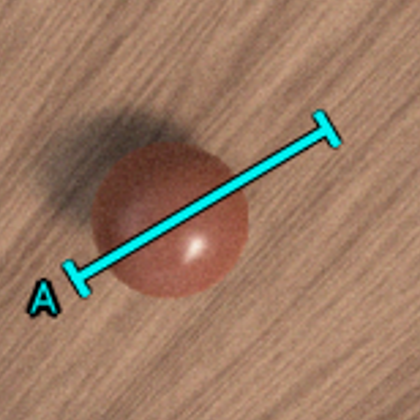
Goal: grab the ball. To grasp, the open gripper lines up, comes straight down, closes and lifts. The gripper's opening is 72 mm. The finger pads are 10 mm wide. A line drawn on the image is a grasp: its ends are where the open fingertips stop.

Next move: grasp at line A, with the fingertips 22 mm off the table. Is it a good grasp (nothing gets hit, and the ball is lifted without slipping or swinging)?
Yes.
